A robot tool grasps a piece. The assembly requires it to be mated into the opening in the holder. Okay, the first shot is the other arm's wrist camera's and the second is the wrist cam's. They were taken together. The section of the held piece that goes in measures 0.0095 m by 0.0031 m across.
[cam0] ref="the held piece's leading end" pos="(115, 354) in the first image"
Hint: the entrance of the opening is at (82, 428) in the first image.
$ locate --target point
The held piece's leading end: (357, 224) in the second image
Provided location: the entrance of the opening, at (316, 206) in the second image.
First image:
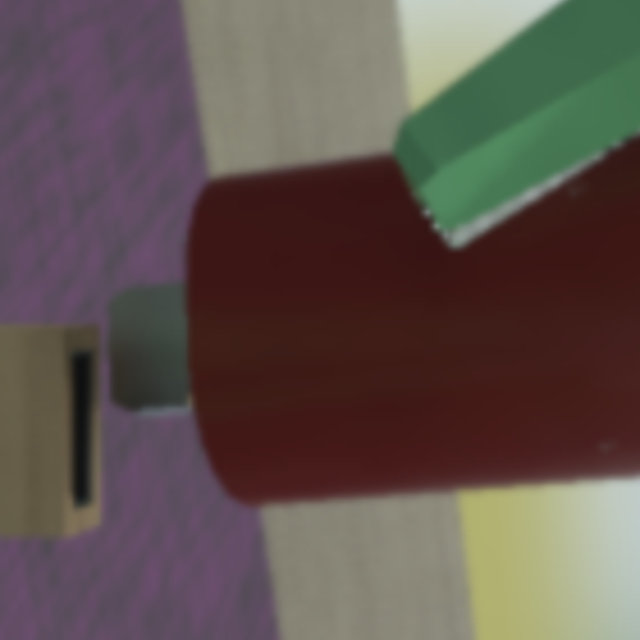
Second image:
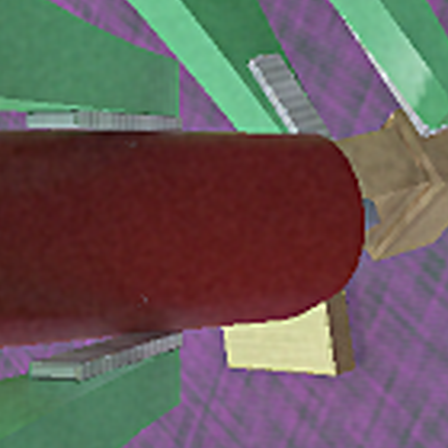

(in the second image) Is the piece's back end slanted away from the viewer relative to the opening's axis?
No

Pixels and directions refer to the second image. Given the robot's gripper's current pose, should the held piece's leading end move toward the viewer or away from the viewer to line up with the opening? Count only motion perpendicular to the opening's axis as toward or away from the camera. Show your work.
The second image: tip at (357, 224), opening at (316, 206)
The first image: tip at (115, 354), opening at (82, 428)
Let g be the gap along the axis, d the offset away from the second image's camera, and s the offset downward in the second image
s ≈ 3.6 mm
In the second image it looks -4.2 mm out along the axis: 0.77 g + 0.64 d - 0.01 s = -4.2
In the first image it looks -5.7 mm across the axis (down is positive): 0.94 d + 0.33 s = -5.7
Solving: g = 0.7 mm, d = -7.3 mm
=> Away

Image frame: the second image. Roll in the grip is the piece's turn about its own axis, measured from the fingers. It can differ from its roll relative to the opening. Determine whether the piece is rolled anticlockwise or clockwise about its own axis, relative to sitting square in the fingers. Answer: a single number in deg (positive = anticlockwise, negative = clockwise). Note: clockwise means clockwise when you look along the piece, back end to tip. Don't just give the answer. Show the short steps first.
Across its tip, its midline runs from (354, 215) to (360, 234)
Square in the fingers, that would run from (357, 214) to (357, 234)
So it's rolled about 24° anticlockwise
=> 24

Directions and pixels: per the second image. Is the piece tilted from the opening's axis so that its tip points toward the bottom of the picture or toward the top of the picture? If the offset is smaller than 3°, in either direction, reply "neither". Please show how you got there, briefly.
Tip at (357, 224)
30 mm back along its center line: (156, 233)
If it were straight, that would be at (158, 282)
The difference has a component of 47.8 px toward the top of the picture
At about 9.21 px/mm, that's 47.8 / 9.21 = 5.2 mm
Its back end leans asin(5.2 / 30) = 10° that way, so its tip points toward the bottom of the picture
=> Down

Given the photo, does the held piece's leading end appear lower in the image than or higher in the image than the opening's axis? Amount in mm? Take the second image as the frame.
Lower, 3.6 mm

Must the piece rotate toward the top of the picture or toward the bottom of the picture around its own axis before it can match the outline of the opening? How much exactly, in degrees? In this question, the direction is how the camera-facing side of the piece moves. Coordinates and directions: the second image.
Up, 12°

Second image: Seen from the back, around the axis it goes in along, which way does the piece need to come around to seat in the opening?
Counterclockwise

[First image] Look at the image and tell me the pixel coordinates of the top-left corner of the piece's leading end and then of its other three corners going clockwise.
(107, 302), (121, 308), (123, 406), (109, 402)

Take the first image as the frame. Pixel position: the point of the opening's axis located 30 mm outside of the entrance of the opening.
(490, 436)

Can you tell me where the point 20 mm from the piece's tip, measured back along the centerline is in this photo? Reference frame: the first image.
(362, 327)

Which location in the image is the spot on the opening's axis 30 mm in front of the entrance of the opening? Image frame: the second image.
(120, 260)

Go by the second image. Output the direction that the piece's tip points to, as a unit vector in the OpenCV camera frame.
[0.76, -0.02, 0.65]

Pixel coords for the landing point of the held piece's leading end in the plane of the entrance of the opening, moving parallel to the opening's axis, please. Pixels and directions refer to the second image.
(361, 223)

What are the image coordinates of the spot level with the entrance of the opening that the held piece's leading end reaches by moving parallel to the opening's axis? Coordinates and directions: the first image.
(107, 354)
